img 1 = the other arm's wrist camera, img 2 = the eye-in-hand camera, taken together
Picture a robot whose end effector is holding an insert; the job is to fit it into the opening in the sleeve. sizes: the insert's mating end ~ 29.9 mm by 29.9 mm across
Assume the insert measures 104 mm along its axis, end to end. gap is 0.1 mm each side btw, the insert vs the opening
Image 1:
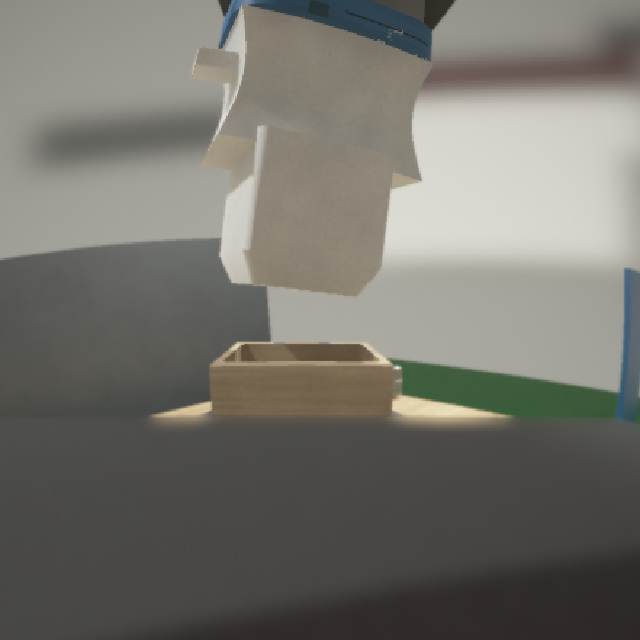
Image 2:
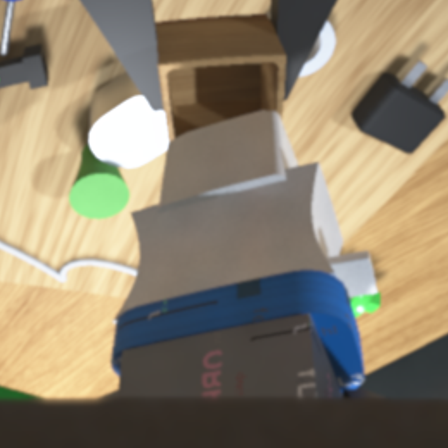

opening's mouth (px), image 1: [301, 351]
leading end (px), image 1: [290, 288]
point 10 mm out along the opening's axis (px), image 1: [301, 305]
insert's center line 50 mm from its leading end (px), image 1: [317, 88]
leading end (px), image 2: [239, 153]
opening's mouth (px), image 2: [224, 109]
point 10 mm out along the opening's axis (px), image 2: [228, 128]
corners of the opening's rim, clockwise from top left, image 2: [165, 70], [279, 61], [275, 146], [175, 154]
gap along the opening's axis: 13.7 mm
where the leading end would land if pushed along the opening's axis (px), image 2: [233, 126]
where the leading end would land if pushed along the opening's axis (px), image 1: [290, 347]

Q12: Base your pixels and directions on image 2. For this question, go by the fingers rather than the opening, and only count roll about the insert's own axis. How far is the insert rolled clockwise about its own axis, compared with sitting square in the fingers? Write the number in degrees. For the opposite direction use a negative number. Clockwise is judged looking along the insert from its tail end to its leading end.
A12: -19

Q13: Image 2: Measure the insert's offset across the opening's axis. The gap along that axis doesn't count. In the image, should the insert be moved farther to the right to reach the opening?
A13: No

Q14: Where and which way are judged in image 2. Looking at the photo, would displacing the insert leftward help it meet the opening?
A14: Yes

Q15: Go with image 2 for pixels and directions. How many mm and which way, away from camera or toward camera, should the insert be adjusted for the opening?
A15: 6.7 mm toward the camera.

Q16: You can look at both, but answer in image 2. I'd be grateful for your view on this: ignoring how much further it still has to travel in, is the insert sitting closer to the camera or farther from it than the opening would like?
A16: farther

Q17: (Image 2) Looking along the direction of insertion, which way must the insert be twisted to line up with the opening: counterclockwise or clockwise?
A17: clockwise

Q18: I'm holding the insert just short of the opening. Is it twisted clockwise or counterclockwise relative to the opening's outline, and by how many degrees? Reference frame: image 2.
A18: Counterclockwise, 19 degrees.

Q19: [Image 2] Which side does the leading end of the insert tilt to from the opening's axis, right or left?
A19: right

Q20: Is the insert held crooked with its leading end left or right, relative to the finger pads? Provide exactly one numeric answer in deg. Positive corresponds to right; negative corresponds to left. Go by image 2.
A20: 0

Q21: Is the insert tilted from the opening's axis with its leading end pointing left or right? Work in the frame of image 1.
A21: left

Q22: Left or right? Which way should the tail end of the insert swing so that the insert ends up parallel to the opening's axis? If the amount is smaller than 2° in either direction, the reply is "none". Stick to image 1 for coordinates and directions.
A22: left
